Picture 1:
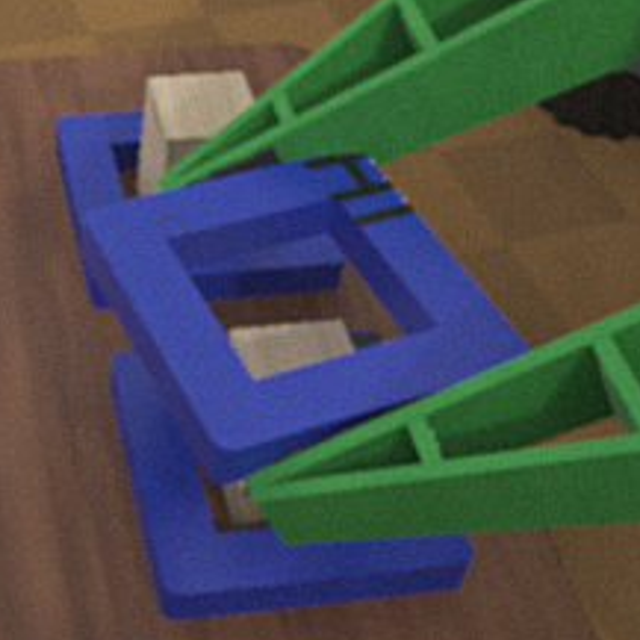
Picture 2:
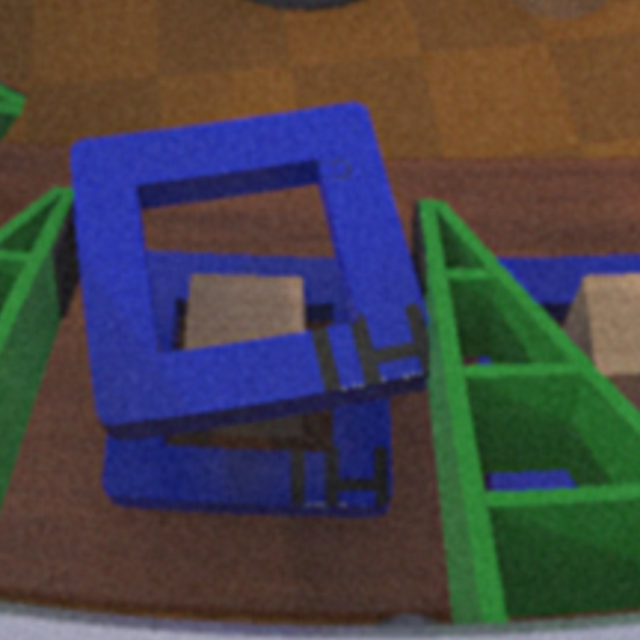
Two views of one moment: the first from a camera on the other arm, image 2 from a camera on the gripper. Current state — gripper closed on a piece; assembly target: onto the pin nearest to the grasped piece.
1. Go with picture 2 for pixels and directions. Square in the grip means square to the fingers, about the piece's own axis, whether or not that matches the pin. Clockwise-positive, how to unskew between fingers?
+13°
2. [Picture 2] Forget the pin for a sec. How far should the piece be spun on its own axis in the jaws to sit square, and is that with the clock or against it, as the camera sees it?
13 degrees with the clock
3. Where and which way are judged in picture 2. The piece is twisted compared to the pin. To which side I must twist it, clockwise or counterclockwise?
Clockwise
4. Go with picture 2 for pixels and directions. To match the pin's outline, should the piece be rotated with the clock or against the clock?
with
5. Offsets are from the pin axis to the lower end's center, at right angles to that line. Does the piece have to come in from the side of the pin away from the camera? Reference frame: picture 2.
Yes
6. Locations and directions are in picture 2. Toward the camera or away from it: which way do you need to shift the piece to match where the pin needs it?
Toward
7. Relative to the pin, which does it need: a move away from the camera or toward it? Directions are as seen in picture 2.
toward
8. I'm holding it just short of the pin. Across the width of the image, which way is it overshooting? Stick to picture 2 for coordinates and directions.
To the right.
